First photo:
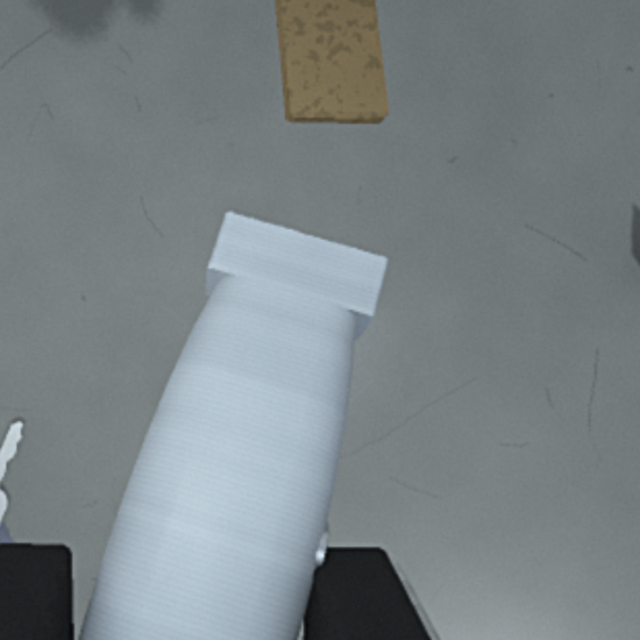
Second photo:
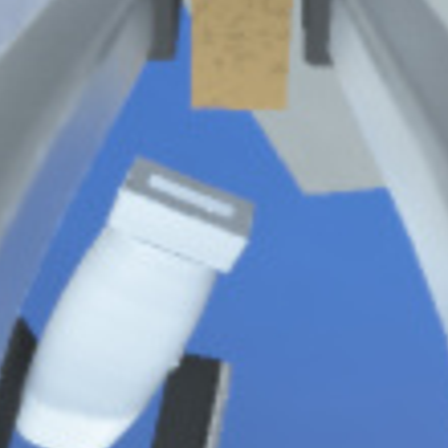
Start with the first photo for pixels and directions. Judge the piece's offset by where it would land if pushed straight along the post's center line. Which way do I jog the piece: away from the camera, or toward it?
away
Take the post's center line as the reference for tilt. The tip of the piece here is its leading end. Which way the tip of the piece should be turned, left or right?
It should be turned to the left.
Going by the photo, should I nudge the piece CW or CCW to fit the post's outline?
Nudge it 7° CW.
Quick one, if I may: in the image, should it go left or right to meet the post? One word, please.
right
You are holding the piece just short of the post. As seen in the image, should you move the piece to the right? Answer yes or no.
Yes
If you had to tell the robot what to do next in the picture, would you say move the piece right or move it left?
I'd say move it right.
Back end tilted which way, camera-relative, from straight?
Toward the camera.
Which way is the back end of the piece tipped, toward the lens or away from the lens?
Toward the lens
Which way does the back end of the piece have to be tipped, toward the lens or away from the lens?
Away from the lens
